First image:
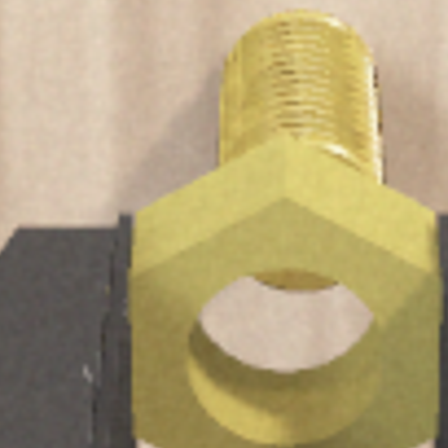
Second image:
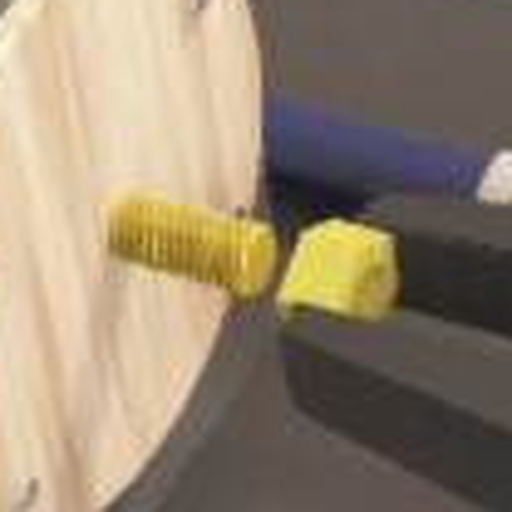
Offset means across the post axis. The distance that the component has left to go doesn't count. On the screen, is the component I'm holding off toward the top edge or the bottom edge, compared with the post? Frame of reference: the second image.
bottom
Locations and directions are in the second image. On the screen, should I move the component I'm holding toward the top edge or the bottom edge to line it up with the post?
top
